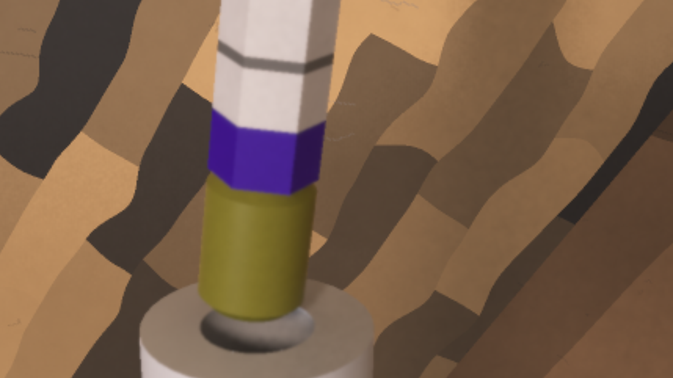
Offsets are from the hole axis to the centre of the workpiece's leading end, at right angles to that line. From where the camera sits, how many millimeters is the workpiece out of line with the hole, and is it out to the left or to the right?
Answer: 1 mm, to the left
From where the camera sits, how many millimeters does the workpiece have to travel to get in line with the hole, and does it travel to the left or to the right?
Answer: 1 mm, to the right
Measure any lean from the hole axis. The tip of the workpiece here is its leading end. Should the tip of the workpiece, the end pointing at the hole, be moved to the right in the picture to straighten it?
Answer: Yes
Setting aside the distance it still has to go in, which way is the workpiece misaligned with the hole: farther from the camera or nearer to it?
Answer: Farther
